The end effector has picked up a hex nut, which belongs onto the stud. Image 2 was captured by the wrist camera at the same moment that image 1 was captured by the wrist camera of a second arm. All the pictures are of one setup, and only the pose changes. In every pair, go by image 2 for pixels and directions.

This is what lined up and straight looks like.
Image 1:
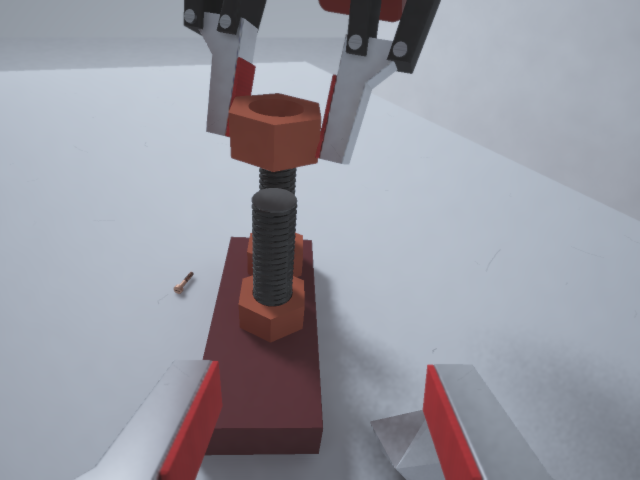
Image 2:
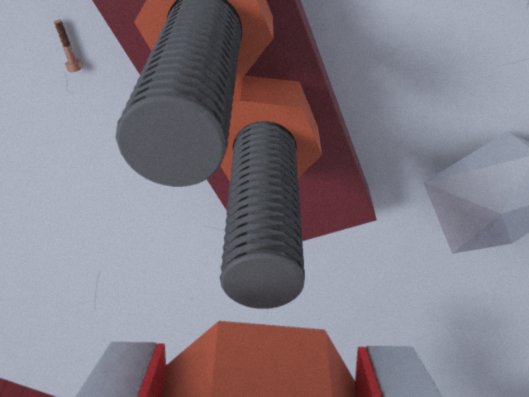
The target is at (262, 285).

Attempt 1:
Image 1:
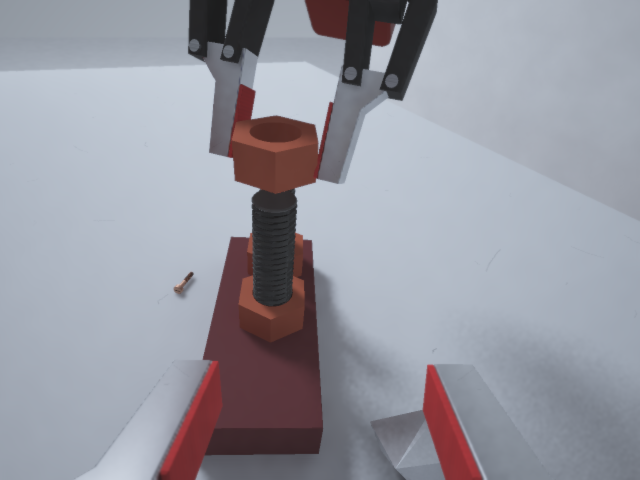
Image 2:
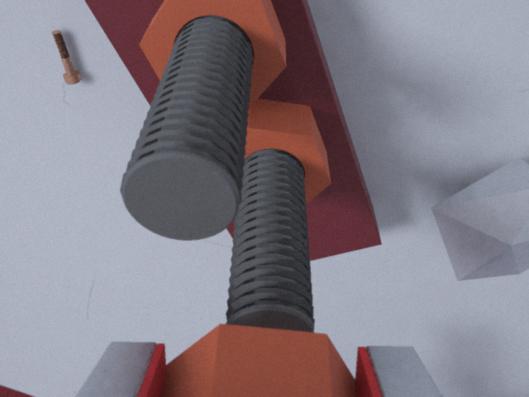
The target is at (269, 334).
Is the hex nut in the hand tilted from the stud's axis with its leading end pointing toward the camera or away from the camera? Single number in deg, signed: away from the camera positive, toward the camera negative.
-1.6

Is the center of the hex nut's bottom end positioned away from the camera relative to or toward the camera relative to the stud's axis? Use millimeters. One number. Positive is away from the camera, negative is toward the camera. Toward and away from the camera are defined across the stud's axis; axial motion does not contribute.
-4.0

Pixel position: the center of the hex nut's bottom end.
(262, 371)

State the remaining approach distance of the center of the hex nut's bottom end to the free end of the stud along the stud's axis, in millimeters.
10.5 mm

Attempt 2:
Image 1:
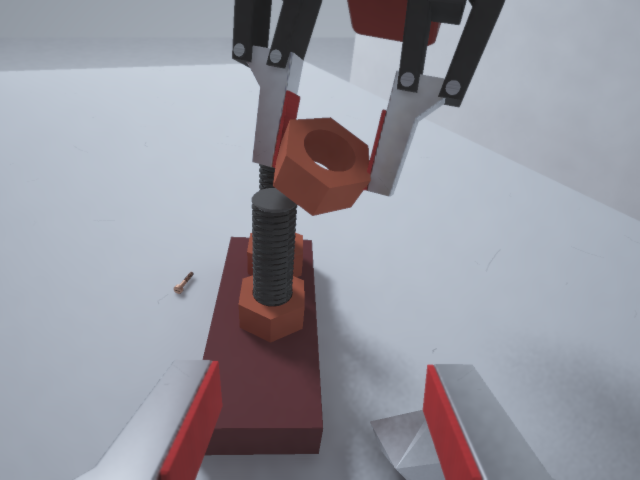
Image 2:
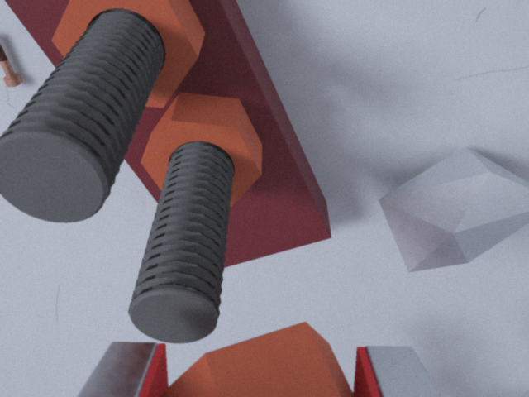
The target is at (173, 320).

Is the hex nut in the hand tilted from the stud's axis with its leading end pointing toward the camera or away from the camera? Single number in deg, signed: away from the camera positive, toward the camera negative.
-9.5

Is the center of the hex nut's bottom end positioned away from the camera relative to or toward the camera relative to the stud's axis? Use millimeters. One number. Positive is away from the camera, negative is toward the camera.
-3.8

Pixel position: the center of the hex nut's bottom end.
(245, 370)

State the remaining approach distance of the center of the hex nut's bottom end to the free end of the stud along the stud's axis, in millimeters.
12.2 mm

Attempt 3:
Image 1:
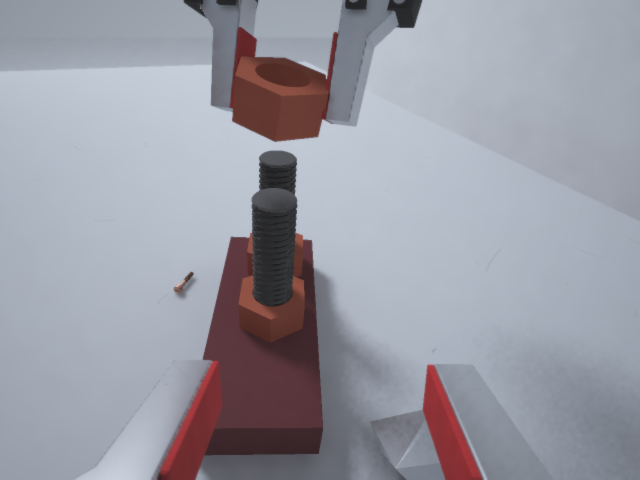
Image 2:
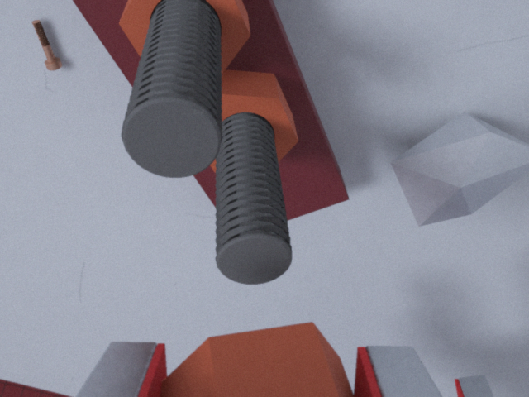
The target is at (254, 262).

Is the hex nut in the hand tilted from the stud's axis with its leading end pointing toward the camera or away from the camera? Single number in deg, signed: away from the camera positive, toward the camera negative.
-3.7

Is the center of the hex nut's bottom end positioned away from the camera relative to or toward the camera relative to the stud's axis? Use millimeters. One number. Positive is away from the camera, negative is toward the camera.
-5.9

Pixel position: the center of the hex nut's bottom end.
(251, 371)

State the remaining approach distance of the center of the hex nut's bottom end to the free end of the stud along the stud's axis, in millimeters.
31.8 mm

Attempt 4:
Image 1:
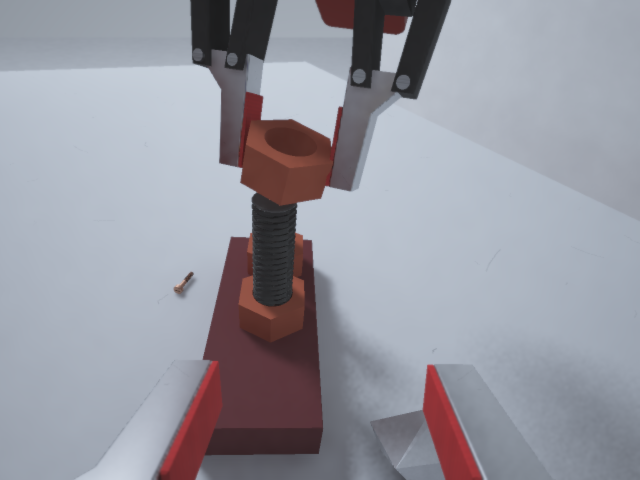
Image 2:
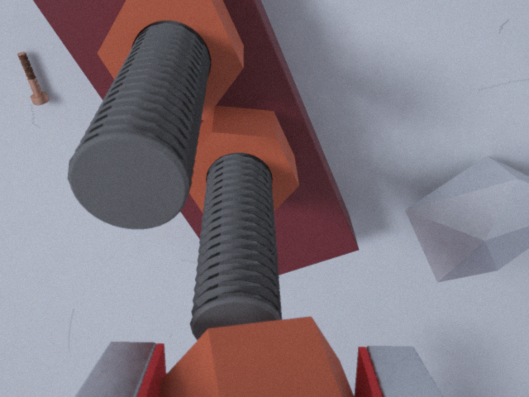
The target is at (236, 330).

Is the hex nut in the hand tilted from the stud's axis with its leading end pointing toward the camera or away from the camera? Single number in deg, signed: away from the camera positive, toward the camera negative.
-2.3

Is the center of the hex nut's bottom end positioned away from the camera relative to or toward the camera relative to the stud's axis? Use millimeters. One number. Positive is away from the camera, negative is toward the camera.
-0.6

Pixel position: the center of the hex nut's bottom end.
(251, 371)

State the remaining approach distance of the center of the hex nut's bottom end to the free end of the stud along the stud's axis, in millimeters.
10.1 mm
